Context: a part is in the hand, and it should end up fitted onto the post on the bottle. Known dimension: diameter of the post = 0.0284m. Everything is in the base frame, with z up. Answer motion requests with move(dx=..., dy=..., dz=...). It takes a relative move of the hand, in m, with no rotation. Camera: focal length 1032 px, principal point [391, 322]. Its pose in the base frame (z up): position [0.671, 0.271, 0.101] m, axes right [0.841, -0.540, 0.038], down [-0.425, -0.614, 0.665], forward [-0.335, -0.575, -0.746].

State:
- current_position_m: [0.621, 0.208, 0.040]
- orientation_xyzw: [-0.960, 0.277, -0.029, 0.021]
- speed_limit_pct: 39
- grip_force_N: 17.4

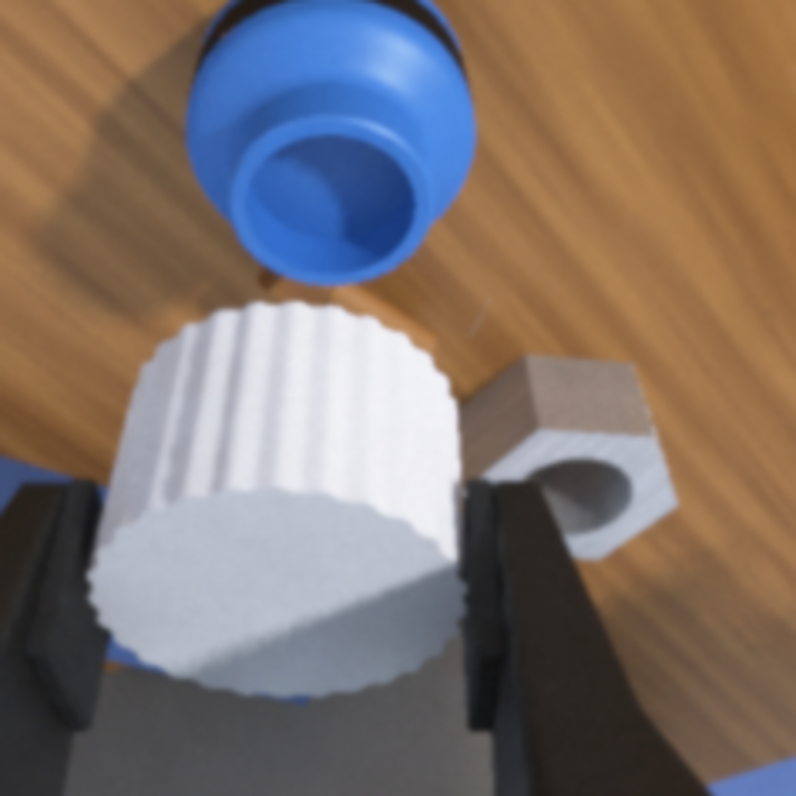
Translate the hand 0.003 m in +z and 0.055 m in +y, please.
move(dx=0.000, dy=0.055, dz=0.003)

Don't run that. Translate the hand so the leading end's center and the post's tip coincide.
move(dx=0.002, dy=-0.004, dz=-0.042)
